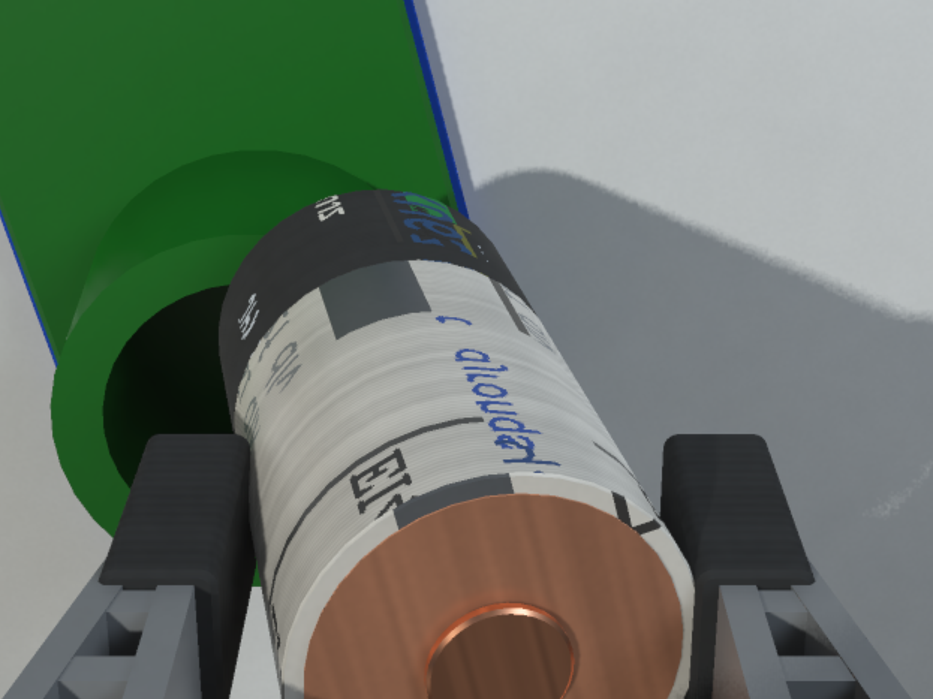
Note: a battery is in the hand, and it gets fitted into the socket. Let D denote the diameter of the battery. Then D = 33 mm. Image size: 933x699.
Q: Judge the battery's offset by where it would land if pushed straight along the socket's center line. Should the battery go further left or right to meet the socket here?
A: left
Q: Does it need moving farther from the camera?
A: Yes.
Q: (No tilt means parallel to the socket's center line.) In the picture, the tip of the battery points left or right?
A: left
